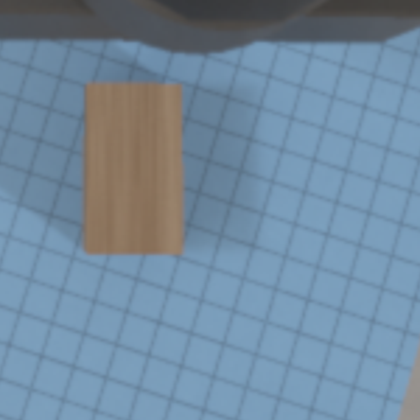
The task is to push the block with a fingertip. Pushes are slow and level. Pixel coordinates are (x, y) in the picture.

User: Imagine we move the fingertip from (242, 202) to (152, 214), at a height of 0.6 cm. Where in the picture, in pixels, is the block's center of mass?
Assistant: (131, 168)

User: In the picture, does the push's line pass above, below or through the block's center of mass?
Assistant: Below it

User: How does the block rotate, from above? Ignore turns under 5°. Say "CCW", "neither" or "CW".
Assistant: CW
